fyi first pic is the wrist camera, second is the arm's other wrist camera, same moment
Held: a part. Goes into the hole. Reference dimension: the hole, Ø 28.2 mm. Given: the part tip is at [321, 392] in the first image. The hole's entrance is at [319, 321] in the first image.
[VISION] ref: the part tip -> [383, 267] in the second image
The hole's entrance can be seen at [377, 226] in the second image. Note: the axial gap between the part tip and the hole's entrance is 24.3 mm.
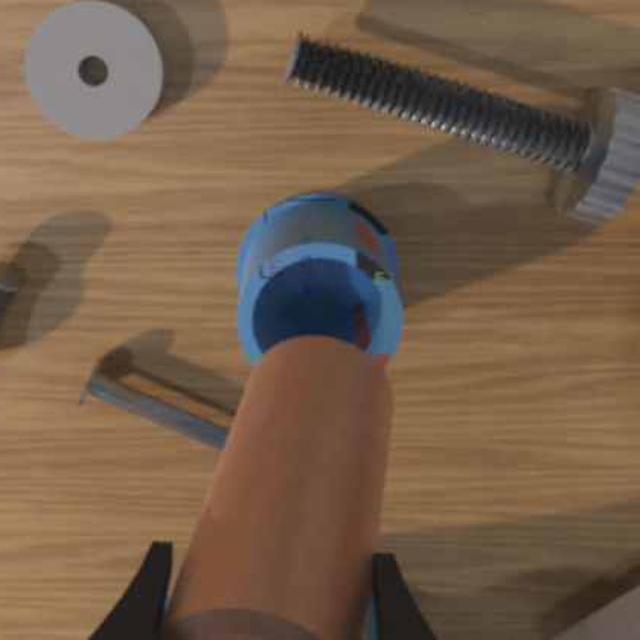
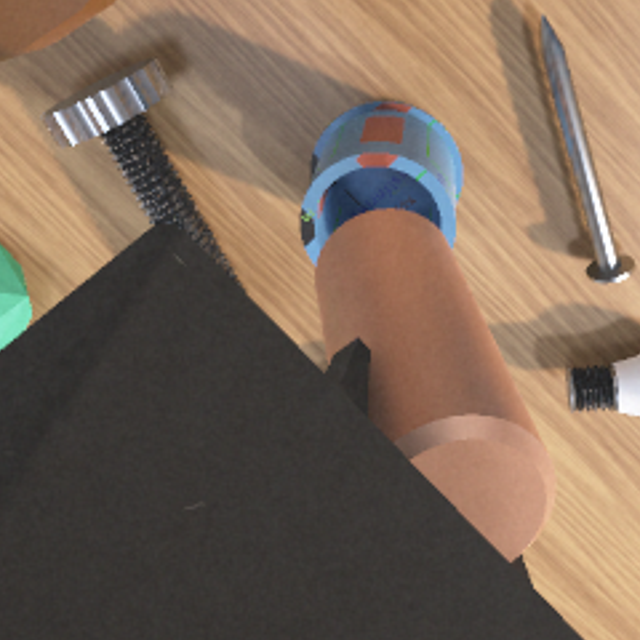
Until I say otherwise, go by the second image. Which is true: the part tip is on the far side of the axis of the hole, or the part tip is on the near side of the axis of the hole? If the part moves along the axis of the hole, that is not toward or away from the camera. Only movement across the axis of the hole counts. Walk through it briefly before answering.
The second image: tip at [383, 267], hole at [377, 226]
The first image: tip at [321, 392], hole at [319, 321]
Let g be the gap along the axis, d the offset away from the second image's camera, and s the offset to the right in the second image
s ≈ 2.4 mm
In the second image it looks 7.6 mm out along the axis: 0.42 g + 0.91 d - 0.01 s = 7.6
In the first image it looks 13.0 mm out along the axis: 0.39 g - 0.75 d + 0.54 s = 13.0
Solving: g = 24.4 mm, d = -2.9 mm
Answer: Near side
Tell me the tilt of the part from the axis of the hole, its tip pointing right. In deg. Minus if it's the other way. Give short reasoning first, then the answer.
Tip at [383, 267]
50 mm back along its center line: [435, 433]
If it were straight, that would be at [360, 431]
The difference has a component of 74.7 px right
At about 7.0 px/mm, that's 74.7 / 7.0 = 10.7 mm
Its back end leans asin(10.7 / 50) = 12° that way, so its tip points left
Answer: -12
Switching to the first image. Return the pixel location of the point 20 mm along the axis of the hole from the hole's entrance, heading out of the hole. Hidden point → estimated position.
[321, 363]
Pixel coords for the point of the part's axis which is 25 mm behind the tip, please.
[300, 481]
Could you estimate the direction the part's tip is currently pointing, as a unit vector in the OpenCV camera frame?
[0.18, -0.43, 0.89]
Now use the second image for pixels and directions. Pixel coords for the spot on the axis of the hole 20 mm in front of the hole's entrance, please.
[370, 268]
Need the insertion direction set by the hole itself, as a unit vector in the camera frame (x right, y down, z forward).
[0.03, -0.30, 0.95]
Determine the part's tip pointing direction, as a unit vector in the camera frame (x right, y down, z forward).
[-0.19, -0.31, 0.93]
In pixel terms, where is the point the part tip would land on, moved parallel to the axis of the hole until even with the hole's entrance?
[390, 215]
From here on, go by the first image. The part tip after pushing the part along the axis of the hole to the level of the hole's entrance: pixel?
[319, 338]
